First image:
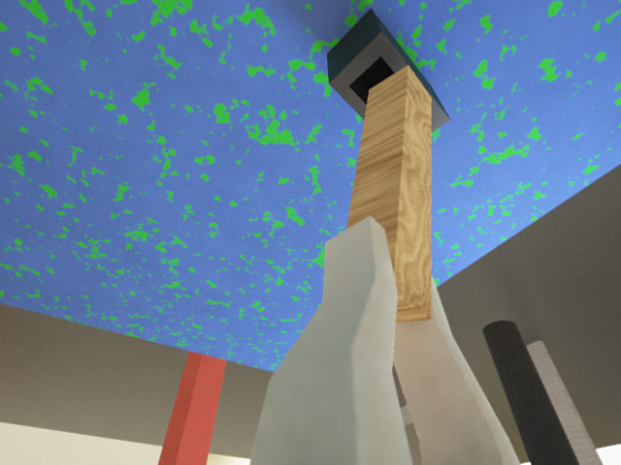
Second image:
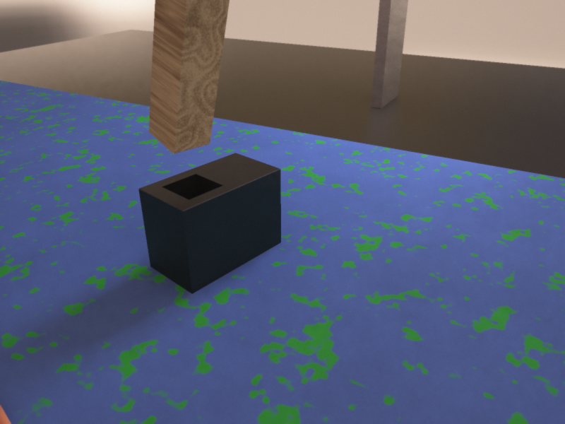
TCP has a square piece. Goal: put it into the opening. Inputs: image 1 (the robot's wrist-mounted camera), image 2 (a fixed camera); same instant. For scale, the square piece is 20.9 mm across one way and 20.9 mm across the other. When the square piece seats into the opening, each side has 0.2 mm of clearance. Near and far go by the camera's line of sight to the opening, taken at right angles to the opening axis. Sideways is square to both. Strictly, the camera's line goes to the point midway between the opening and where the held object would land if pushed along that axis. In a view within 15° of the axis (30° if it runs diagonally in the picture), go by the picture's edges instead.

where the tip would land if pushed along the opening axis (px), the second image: (183, 179)
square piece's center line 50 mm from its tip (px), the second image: (188, 37)
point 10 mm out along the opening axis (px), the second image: (190, 167)

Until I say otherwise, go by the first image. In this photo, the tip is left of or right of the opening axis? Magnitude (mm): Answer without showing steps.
right, 9.2 mm
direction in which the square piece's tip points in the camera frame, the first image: [0.20, -0.82, 0.54]
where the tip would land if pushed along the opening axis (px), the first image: (393, 75)
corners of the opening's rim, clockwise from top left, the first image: (348, 86), (380, 55), (405, 85), (373, 112)
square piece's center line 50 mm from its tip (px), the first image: (393, 169)
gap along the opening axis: 21.8 mm
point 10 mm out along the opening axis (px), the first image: (379, 93)
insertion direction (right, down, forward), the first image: [0.02, -0.71, 0.71]
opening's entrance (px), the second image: (192, 186)
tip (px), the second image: (179, 138)
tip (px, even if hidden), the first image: (400, 93)

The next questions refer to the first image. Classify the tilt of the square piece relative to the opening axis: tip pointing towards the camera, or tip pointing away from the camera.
towards

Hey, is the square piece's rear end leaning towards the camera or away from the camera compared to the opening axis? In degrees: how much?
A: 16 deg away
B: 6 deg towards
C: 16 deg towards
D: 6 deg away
D
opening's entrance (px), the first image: (376, 85)

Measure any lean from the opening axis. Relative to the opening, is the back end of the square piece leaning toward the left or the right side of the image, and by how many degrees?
Toward the left side, 14 degrees

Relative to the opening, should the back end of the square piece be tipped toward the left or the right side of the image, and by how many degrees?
Toward the right side, 14 degrees

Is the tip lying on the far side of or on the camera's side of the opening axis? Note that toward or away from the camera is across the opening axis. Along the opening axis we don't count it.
camera's side

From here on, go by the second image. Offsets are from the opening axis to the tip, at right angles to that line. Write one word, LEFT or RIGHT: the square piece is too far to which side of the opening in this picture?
LEFT

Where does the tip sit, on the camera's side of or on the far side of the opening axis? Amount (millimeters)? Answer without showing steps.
far side, 8.4 mm

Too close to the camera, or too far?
Too far.
